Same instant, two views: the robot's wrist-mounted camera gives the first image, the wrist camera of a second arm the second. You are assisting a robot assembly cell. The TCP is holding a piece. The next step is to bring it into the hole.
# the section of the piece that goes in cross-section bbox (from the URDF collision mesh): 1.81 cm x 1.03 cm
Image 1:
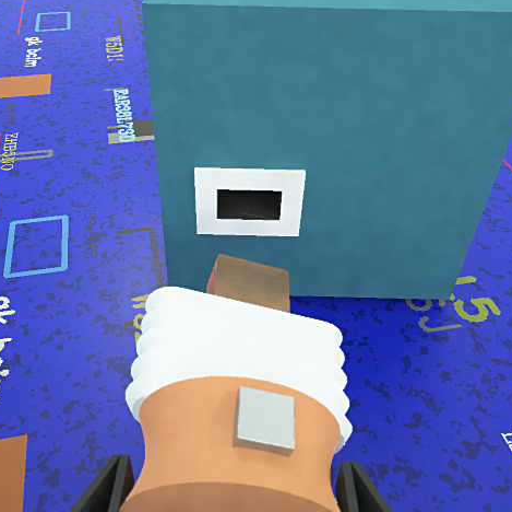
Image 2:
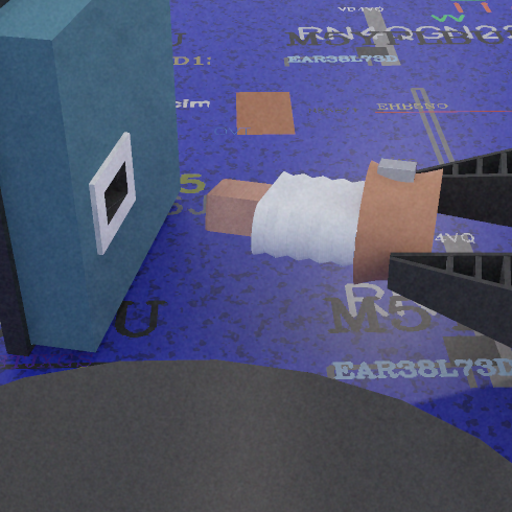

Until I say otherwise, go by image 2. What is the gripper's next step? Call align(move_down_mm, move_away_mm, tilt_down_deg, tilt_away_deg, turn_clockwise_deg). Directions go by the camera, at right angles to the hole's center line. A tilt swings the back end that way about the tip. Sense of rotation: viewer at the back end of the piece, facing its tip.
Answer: align(-0.2, 0.0, -1, 1, -15)
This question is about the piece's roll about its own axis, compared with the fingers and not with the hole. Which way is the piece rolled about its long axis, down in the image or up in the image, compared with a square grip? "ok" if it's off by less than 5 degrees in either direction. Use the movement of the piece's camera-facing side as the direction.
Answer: Up
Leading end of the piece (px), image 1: [247, 275]
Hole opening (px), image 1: [248, 205]
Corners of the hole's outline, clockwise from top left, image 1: [216, 189], [282, 190], [279, 220], [216, 218]
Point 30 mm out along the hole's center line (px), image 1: [248, 279]
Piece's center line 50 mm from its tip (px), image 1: [238, 465]
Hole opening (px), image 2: [116, 192]
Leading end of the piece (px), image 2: [213, 203]
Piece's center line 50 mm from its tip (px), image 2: [391, 226]
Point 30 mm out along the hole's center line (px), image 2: [218, 203]
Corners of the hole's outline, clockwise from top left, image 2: [125, 160], [128, 192], [107, 225], [104, 192]
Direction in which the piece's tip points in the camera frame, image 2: [-0.98, -0.14, 0.16]
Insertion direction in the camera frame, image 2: [-0.98, -0.12, 0.14]
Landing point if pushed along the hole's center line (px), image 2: [116, 193]
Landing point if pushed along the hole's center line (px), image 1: [248, 205]
